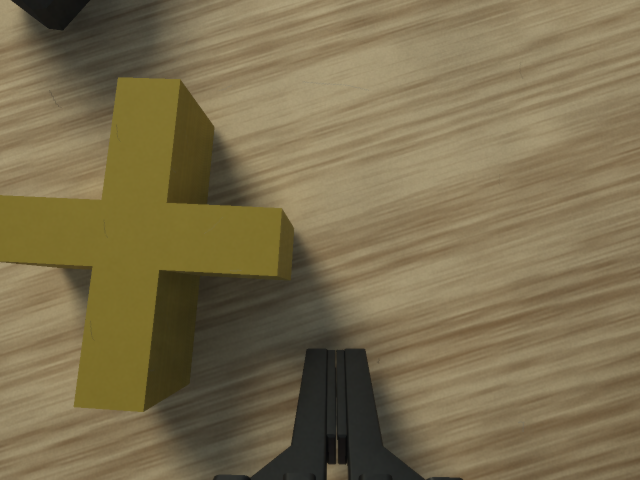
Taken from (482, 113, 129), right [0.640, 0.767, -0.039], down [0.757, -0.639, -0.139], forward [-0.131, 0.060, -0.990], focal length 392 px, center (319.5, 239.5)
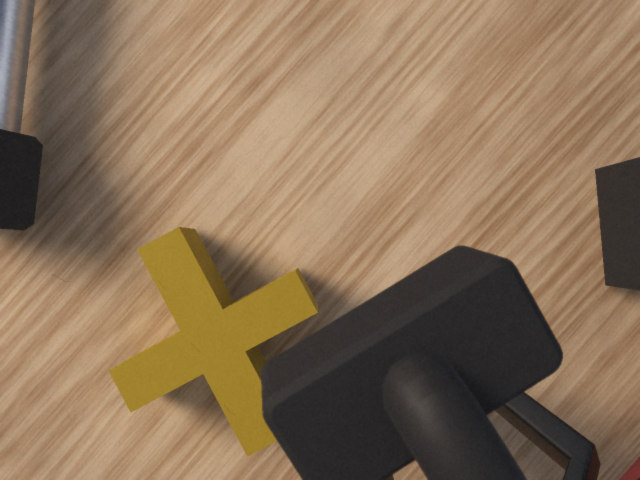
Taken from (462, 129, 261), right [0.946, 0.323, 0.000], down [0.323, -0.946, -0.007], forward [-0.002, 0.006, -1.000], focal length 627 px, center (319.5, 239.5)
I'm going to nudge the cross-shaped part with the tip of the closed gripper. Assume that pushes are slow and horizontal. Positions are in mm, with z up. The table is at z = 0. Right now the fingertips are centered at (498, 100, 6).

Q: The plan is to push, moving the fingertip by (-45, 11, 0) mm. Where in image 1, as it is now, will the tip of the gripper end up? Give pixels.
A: (271, 228)

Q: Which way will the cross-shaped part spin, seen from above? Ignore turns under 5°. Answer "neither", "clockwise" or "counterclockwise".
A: counterclockwise

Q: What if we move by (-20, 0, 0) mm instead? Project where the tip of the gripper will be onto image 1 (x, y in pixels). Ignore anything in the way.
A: (293, 310)
